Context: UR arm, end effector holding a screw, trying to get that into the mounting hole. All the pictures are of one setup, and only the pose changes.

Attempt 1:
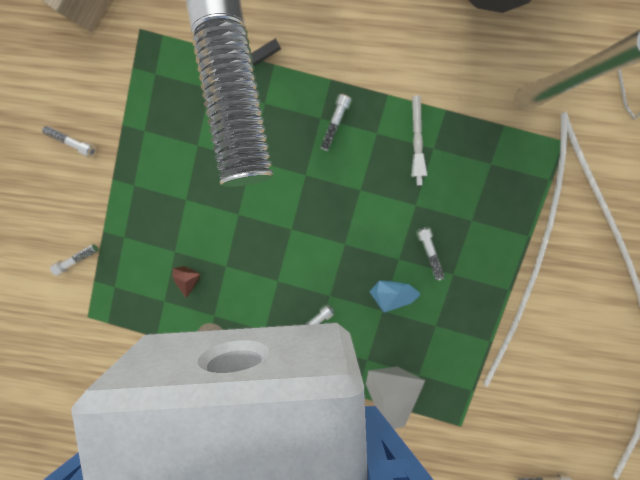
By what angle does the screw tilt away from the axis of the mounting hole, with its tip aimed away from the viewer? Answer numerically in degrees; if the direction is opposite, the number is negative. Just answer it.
-9.6
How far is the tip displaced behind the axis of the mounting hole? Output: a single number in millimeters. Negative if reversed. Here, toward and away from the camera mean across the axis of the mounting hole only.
-1.1

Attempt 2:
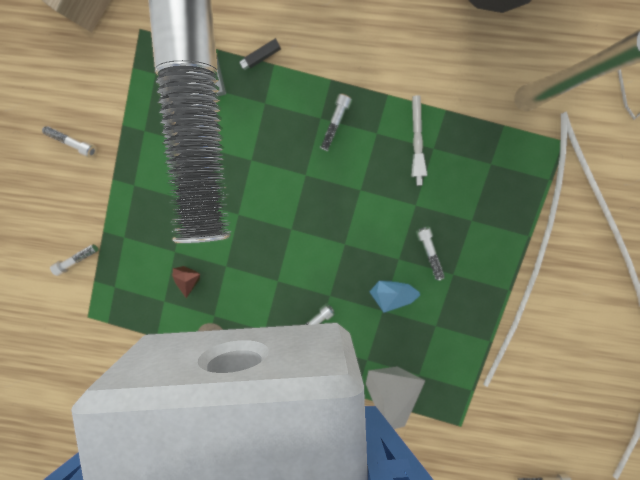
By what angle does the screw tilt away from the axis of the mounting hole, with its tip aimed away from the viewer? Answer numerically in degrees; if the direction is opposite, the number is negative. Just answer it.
-2.5
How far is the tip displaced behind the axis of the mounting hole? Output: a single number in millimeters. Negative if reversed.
-3.5

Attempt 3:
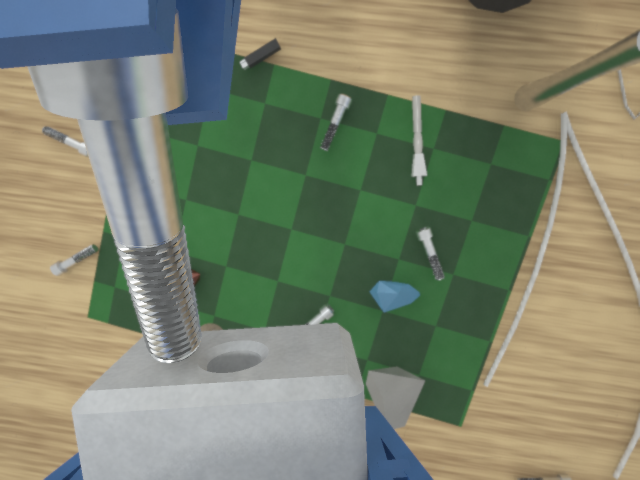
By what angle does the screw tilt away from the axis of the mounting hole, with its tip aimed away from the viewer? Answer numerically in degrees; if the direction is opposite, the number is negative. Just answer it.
29.9

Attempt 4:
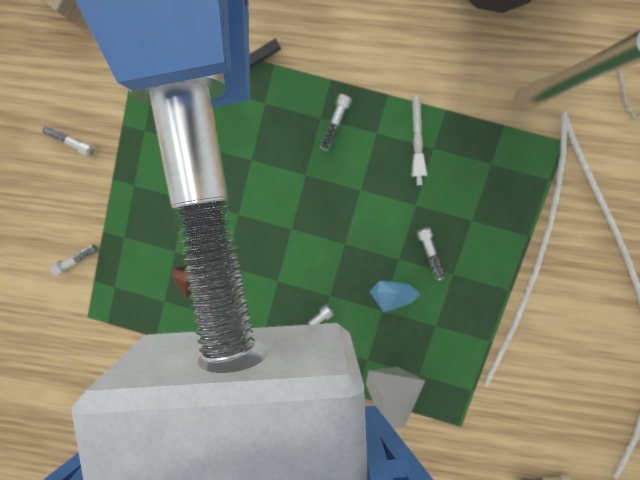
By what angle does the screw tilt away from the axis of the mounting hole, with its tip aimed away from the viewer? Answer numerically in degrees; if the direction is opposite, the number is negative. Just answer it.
-5.0
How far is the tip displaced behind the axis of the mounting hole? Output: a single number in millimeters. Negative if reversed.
-3.4

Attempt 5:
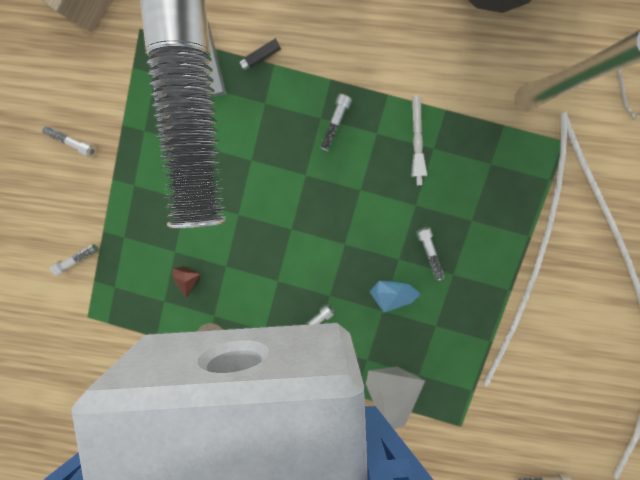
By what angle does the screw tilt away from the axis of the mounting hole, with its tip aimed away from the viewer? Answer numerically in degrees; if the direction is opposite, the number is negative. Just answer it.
0.0
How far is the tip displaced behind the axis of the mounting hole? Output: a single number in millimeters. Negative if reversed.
-3.3

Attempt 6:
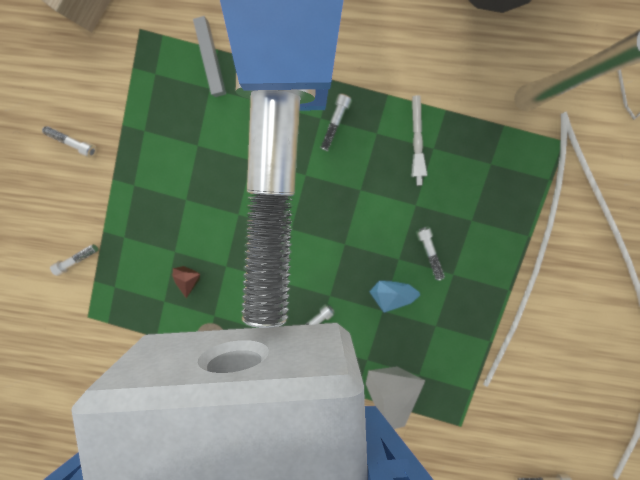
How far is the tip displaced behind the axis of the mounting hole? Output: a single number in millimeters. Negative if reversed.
5.9

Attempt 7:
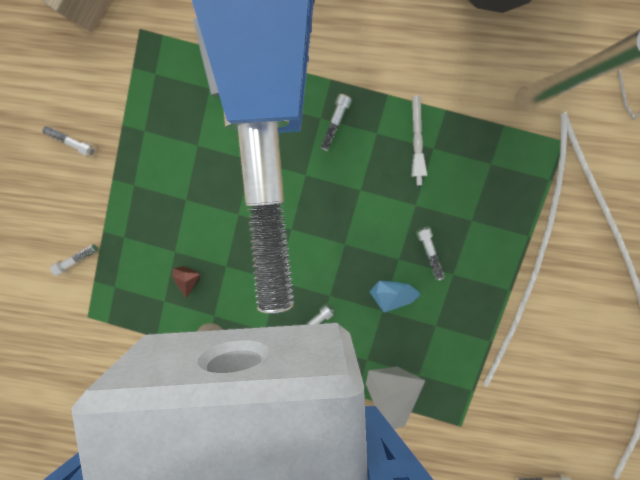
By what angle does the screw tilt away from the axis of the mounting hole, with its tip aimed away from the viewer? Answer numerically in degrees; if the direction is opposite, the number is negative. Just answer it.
-1.0
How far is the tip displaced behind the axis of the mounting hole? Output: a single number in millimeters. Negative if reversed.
19.7

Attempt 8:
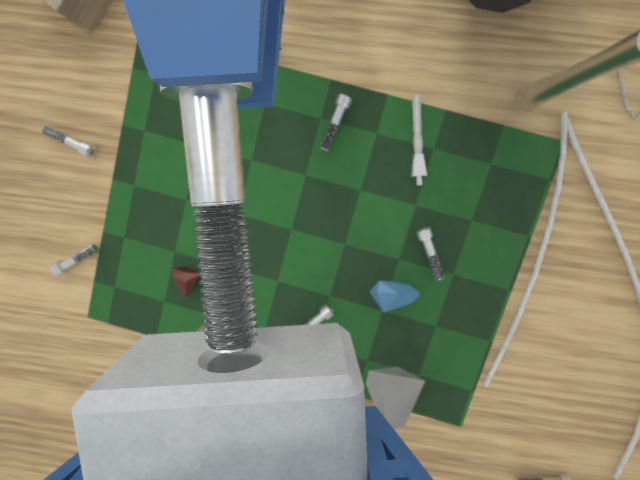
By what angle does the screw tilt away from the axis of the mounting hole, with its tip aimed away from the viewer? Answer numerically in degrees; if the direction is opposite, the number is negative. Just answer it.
0.0
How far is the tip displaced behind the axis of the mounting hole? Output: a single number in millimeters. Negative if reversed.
0.0
